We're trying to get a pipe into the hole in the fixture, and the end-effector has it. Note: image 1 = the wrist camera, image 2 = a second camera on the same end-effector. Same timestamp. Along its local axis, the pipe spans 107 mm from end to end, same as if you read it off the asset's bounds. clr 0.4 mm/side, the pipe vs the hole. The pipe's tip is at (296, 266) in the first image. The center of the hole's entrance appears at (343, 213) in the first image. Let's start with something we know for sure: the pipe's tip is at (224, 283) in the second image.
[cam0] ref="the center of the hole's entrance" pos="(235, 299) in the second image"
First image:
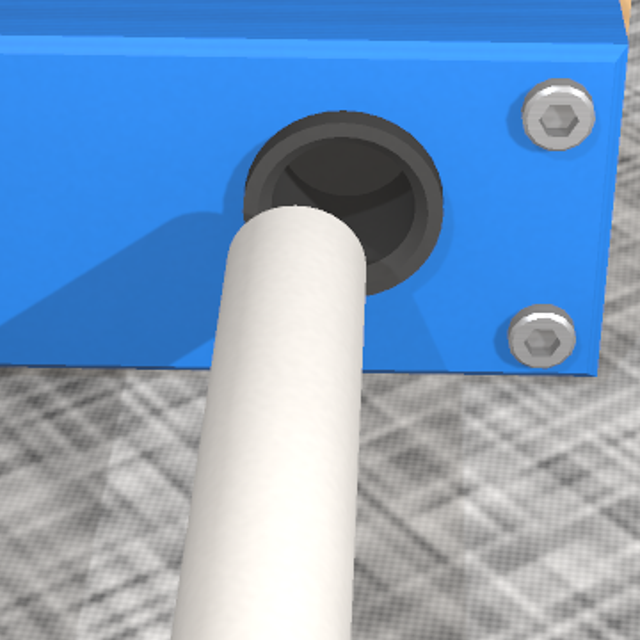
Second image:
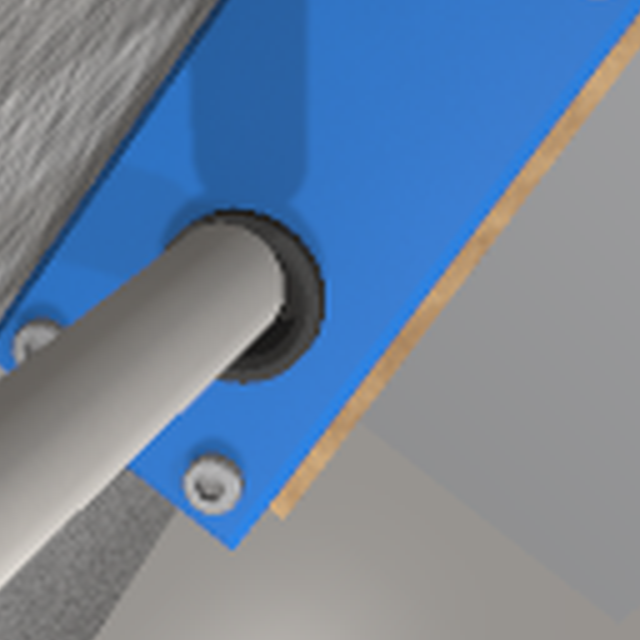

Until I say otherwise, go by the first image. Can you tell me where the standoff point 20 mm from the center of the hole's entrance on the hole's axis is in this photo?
(336, 343)
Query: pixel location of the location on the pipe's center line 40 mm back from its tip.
(266, 583)
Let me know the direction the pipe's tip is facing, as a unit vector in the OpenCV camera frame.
[0.03, -0.60, 0.80]
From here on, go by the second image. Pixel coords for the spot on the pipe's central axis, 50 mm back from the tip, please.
(25, 456)
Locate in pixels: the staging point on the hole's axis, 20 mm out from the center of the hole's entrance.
(169, 361)
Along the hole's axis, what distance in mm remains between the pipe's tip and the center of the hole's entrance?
6.9 mm
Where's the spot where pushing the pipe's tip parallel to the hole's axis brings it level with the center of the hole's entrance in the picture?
(245, 263)
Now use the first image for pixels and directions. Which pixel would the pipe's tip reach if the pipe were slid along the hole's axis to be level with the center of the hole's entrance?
(300, 224)
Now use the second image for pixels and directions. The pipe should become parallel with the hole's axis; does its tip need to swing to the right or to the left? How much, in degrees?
left, 0.1 deg
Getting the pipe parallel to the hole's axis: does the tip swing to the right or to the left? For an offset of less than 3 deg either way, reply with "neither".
neither
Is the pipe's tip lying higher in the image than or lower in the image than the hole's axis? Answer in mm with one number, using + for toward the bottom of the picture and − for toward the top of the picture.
-3.7
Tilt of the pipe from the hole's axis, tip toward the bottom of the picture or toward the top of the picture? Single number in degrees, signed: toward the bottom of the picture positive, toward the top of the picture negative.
0.6
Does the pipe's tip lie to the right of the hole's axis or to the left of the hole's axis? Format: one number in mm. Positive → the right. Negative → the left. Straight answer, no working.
1.1
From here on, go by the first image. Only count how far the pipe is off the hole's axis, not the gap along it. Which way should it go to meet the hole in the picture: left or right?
Right
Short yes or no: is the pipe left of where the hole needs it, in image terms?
Yes
